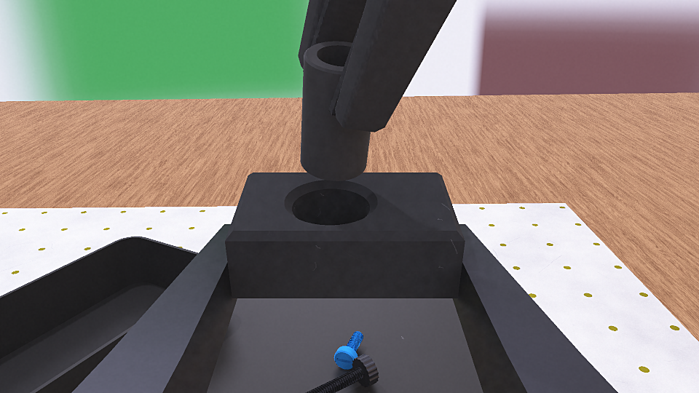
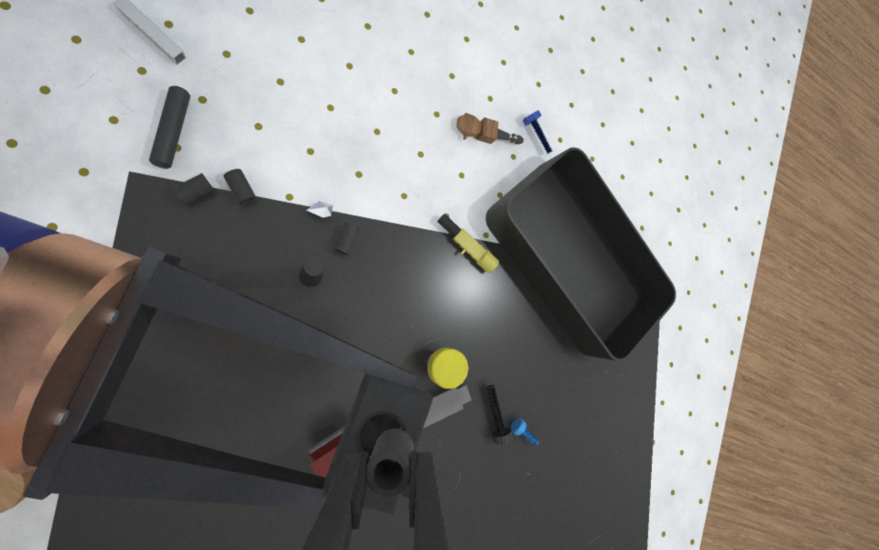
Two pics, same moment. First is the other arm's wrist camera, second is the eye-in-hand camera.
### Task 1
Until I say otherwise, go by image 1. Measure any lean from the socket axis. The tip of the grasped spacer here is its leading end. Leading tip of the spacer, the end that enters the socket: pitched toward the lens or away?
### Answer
Away
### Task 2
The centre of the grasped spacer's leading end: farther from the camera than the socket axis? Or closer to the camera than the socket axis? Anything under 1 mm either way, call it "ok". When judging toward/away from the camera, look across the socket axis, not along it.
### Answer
farther
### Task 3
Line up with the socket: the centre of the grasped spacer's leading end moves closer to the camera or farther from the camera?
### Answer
closer
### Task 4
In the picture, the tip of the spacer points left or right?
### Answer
left
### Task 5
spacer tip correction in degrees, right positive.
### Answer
4.3
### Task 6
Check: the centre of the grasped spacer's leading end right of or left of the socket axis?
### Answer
right
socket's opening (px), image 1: (330, 200)
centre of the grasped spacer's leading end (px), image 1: (333, 161)
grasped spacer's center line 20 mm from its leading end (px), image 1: (340, 78)
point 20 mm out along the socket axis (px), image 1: (329, 113)
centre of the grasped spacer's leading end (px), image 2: (394, 448)
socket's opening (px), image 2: (381, 437)
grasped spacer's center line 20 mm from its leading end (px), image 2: (389, 468)
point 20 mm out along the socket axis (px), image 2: (385, 454)
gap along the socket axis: 7.2 mm
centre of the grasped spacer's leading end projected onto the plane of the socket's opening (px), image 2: (392, 442)
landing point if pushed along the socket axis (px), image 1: (333, 189)
